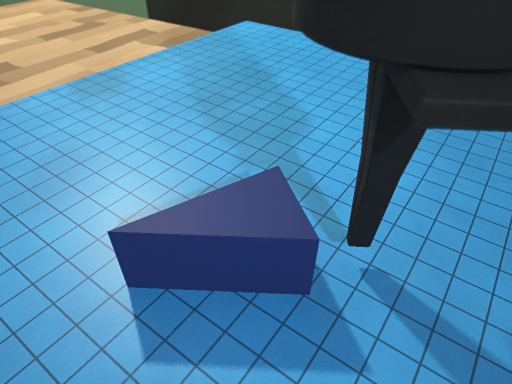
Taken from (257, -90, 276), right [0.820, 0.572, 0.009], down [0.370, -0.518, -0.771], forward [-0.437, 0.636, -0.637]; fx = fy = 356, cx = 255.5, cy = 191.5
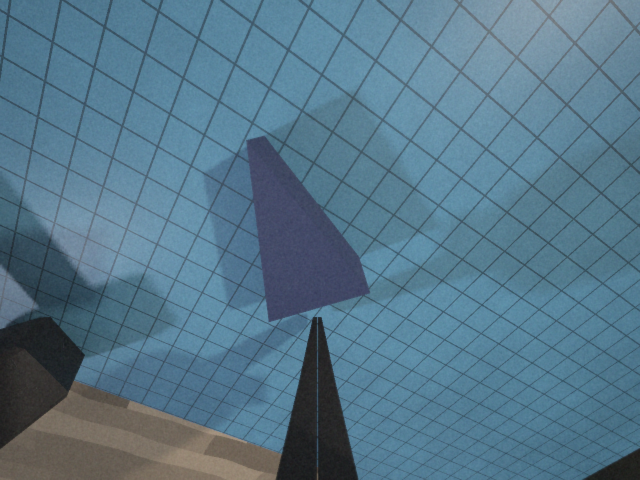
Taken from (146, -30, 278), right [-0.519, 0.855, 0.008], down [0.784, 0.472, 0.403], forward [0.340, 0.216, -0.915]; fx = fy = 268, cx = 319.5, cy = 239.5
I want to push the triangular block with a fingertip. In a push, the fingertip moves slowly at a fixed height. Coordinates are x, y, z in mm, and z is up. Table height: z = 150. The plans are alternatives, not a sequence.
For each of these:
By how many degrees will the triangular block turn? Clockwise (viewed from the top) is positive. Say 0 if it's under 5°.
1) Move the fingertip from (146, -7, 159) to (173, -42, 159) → -19
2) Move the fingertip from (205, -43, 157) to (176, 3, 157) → 44
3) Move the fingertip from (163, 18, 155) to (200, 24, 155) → 21
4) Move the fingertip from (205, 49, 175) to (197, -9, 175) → 0
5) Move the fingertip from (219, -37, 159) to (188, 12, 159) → -41
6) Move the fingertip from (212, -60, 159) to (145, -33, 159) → 27
